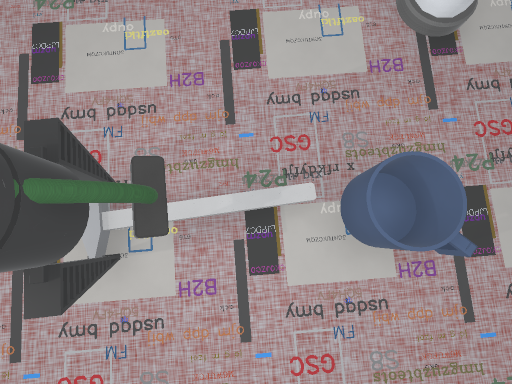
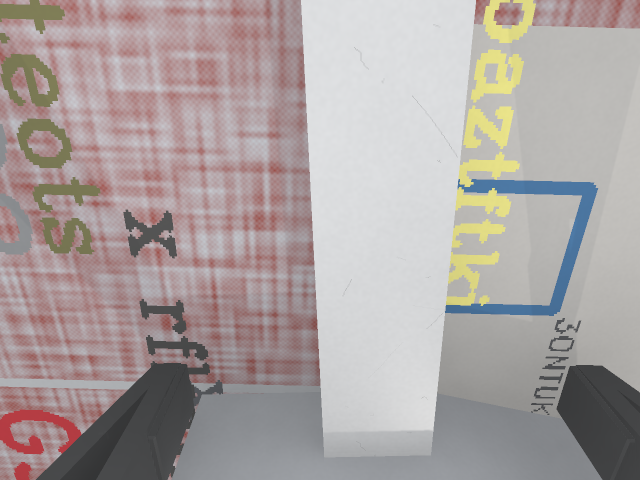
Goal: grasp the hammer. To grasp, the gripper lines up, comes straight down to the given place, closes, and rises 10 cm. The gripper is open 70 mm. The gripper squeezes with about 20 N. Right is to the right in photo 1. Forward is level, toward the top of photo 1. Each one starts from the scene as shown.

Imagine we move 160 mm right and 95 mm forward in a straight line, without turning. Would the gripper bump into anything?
Yes

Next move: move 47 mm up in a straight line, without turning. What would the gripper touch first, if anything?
Nothing

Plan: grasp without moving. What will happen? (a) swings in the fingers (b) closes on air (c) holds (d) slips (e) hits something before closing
c

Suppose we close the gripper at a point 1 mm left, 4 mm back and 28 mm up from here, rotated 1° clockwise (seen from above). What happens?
The fingers miss it, and close on air.

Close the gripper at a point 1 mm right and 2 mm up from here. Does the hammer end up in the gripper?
Yes.

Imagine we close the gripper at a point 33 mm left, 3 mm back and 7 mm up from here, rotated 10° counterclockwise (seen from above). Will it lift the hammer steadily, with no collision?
No

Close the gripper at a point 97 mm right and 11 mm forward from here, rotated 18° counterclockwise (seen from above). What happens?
It swings in the fingers, since they grip too far from its center of mass.

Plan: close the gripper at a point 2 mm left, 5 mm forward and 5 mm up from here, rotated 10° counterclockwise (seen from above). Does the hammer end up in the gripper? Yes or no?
Yes

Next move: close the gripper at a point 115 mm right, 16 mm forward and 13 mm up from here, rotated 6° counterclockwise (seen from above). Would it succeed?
No

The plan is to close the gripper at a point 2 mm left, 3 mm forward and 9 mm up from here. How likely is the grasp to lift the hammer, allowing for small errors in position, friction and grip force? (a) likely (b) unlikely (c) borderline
c

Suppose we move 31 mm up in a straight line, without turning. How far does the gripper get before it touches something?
All the way
